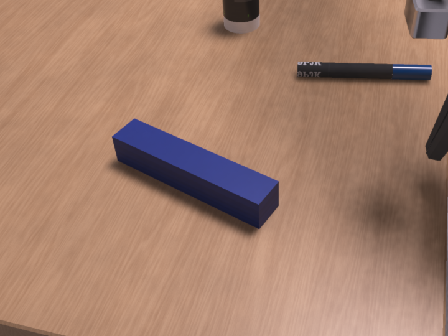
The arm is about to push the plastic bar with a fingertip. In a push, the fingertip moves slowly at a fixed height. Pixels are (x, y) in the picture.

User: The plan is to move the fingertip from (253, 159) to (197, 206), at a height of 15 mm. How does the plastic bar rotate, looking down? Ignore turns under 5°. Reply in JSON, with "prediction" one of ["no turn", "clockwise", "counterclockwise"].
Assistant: {"prediction": "clockwise"}
